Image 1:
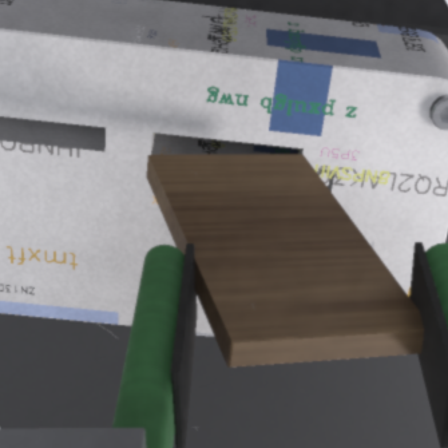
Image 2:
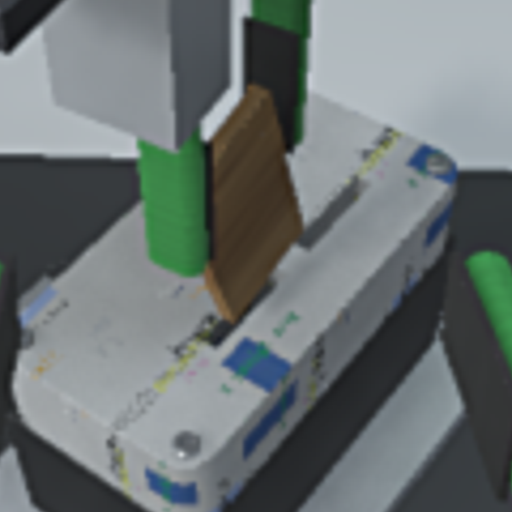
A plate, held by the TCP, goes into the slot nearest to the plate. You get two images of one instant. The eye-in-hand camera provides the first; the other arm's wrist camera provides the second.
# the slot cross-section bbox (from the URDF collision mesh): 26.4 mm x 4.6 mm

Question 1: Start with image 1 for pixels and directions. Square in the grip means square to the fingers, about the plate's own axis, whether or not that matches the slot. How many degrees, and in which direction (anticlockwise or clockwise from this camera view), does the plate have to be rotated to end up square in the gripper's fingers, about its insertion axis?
8°, anticlockwise
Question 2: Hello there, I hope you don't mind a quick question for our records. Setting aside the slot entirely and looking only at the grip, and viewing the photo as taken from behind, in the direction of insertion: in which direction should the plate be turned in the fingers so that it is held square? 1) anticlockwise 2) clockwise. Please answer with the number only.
1
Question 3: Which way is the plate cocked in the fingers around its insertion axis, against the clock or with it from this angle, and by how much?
With the clock, 8°
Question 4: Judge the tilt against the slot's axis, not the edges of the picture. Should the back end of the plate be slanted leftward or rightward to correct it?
It should be slanted leftward.
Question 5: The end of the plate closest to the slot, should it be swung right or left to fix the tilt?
It should be swung right.
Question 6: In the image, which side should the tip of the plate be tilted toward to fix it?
Right
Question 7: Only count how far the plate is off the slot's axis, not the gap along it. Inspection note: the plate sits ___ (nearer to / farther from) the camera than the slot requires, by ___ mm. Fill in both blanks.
Nearer to, 4.4 mm
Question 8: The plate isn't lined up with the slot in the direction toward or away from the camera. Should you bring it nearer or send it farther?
Farther
